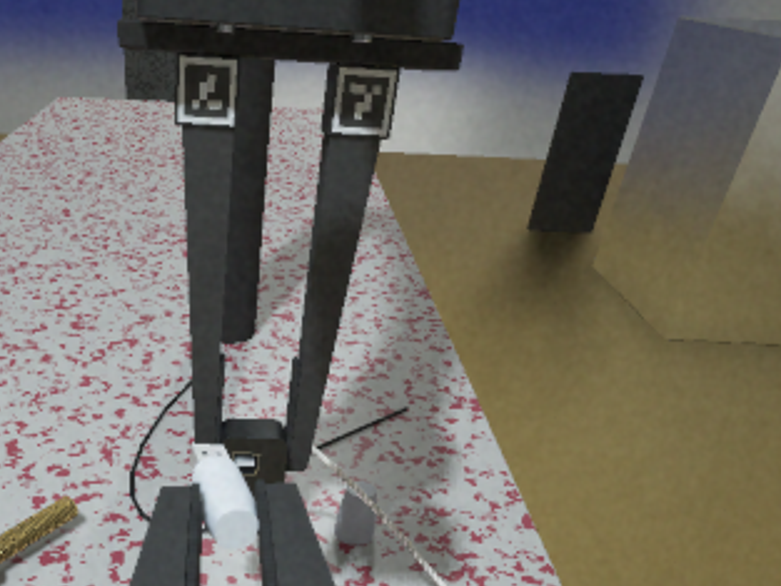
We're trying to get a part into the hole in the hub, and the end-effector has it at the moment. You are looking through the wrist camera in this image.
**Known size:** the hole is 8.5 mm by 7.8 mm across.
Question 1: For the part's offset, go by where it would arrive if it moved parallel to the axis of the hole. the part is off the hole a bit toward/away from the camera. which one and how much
toward, 31.8 mm
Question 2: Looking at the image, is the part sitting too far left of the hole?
Yes
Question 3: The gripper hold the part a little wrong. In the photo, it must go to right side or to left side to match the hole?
Right side
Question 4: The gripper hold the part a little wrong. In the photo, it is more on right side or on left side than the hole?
Left side
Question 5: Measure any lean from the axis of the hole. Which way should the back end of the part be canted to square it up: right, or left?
It should be canted left.
